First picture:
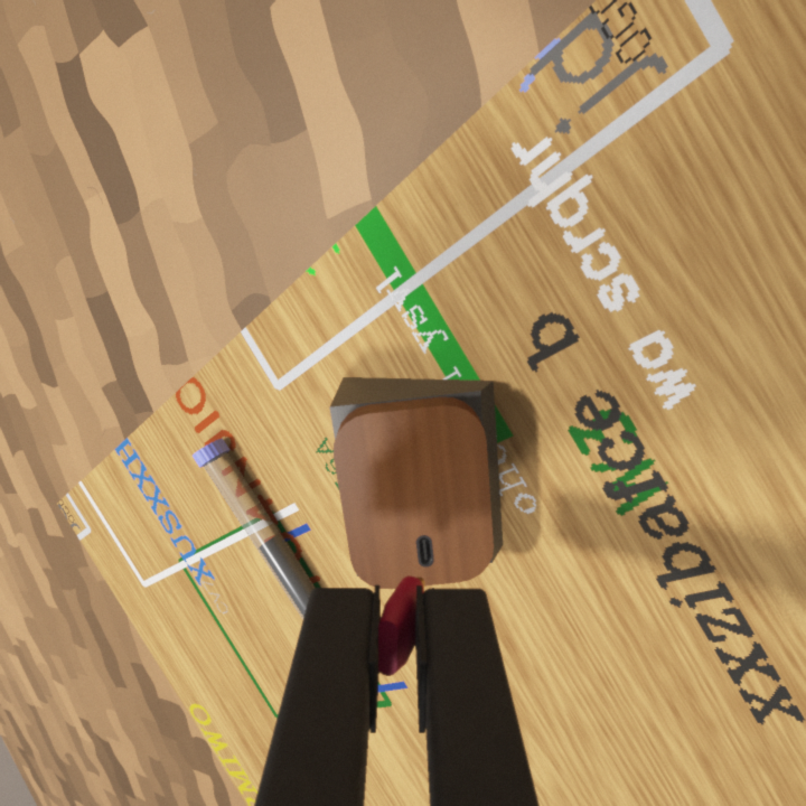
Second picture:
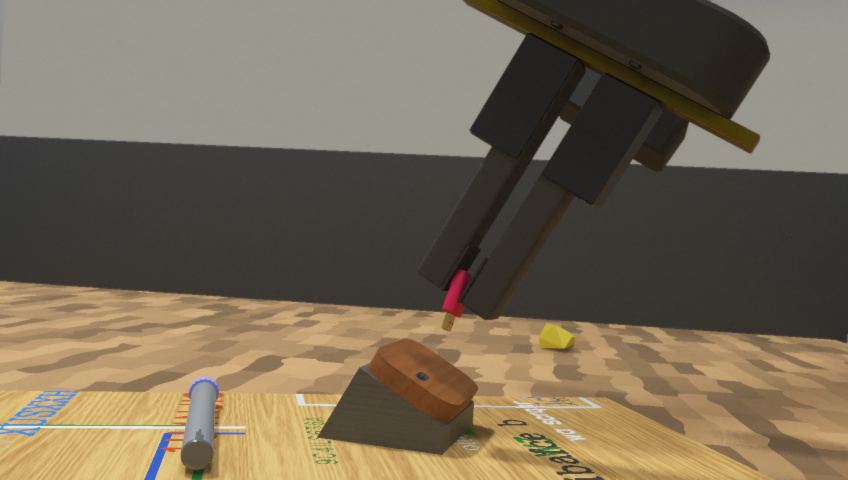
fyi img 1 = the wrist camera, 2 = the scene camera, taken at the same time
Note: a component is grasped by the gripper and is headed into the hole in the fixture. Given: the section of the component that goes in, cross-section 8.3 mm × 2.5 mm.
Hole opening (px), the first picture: [425, 551]
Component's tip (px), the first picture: [419, 593]
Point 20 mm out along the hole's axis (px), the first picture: [428, 597]
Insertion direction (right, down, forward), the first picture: [-0.01, -0.30, 0.96]
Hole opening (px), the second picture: [422, 376]
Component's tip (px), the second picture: [445, 330]
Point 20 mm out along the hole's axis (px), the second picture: [447, 335]
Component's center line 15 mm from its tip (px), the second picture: [457, 295]
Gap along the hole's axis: 20.9 mm
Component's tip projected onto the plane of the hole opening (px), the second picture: [419, 372]
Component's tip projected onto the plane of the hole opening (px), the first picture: [416, 545]
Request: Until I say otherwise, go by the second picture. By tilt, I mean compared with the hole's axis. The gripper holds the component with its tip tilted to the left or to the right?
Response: The tip is tilted to the right.
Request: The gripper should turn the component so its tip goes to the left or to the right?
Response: So the tip goes to the left.
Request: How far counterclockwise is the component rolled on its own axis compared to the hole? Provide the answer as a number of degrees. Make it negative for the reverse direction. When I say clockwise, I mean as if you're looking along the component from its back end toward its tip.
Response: -7
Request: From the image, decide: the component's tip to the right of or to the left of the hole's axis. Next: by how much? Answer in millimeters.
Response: 1.7 mm left
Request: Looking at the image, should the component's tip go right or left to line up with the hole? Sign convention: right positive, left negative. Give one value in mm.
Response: 1.7
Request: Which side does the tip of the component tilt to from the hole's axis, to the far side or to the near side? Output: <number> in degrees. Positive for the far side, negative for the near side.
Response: -16
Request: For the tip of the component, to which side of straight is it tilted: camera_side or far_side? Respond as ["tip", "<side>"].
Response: ["tip", "camera_side"]
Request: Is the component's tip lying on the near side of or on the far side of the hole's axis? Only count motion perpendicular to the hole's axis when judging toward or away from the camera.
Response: Far side
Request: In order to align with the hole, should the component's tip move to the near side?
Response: Yes
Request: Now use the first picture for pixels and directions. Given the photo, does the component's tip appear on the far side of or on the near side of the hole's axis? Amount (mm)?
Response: 2.2 mm to the near side
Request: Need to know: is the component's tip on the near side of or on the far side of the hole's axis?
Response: Near side
